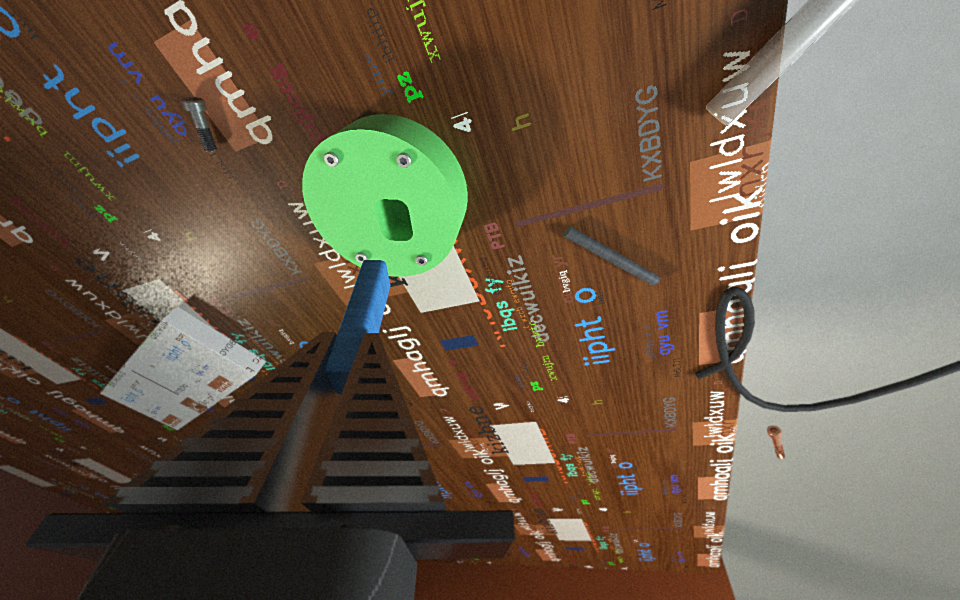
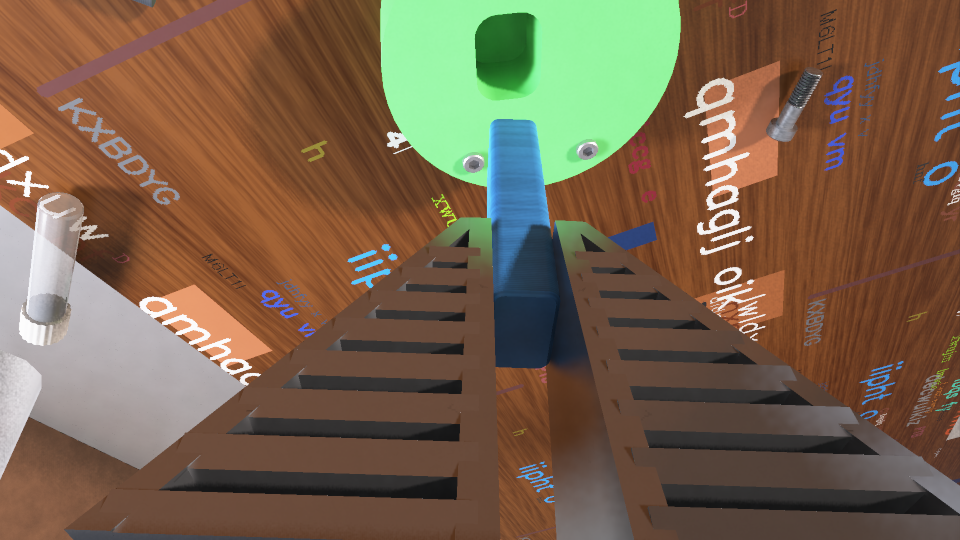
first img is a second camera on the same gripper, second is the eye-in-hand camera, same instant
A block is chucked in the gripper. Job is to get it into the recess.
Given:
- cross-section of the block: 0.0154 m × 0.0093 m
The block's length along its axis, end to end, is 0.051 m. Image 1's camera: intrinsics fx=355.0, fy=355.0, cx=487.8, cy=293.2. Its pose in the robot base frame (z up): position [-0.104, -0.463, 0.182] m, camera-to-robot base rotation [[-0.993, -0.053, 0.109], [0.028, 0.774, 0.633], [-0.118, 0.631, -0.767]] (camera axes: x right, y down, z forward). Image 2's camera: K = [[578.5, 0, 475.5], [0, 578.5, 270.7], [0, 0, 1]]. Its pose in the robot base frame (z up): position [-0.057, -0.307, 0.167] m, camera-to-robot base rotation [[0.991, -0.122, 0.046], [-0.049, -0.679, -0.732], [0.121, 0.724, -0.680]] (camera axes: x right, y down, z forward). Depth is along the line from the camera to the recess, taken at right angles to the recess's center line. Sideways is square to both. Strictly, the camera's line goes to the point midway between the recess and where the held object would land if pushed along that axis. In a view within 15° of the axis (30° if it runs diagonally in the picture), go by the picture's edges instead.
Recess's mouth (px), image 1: [394, 220]
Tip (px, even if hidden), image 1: [377, 273]
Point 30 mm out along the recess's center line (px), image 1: [372, 253]
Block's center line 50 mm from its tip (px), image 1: [345, 380]
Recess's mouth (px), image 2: [508, 58]
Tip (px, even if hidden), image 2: [511, 152]
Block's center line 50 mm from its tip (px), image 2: [521, 329]
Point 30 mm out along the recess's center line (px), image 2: [530, 122]
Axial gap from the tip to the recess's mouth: 42.4 mm
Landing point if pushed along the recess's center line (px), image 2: [484, 55]
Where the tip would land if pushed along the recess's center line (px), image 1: [407, 224]
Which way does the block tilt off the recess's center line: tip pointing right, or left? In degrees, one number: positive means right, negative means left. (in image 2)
5.6
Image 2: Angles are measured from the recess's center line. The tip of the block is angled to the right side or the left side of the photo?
It is angled to the right side.
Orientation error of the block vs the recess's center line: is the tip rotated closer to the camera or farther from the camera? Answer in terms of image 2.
Farther
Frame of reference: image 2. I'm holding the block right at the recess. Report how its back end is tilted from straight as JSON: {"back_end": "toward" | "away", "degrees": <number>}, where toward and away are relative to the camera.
{"back_end": "toward", "degrees": 8.4}
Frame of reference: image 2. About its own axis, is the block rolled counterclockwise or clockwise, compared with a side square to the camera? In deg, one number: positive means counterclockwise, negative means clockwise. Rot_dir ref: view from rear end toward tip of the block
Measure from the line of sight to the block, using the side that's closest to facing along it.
-7.1
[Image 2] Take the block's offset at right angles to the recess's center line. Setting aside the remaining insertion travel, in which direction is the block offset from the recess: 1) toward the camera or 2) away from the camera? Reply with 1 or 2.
1
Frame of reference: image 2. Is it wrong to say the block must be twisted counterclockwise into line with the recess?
No
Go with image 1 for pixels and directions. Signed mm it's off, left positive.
-6.0 mm
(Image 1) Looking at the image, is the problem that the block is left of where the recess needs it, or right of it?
It's right of it.
